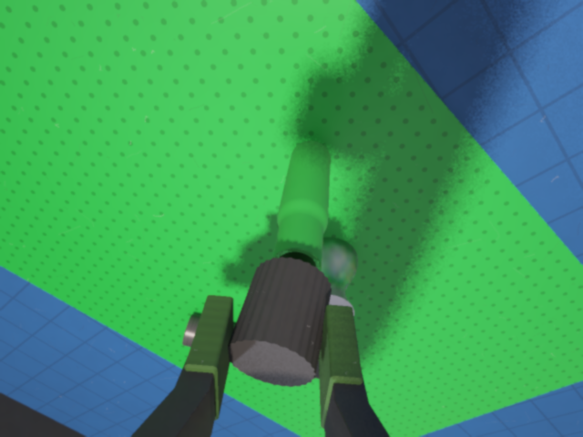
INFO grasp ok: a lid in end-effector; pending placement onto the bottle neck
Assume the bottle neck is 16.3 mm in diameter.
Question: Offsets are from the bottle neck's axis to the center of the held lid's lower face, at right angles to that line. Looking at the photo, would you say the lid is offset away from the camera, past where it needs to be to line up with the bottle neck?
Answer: No

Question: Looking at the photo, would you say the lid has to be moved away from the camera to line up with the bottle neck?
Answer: Yes

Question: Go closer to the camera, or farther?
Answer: Farther.

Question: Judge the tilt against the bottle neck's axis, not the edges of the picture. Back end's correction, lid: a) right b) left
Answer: a

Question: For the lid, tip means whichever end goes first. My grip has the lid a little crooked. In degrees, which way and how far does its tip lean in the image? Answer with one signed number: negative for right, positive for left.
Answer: -7°

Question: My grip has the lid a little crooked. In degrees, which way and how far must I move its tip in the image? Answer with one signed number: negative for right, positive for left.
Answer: 7°

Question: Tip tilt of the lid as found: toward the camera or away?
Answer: As found, the tip is tilted 9° toward the camera.

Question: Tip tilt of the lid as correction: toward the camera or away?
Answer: As correction, the tip should be tilted 9° away from the camera.

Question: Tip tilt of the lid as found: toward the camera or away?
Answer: As found, the tip is tilted 9° toward the camera.
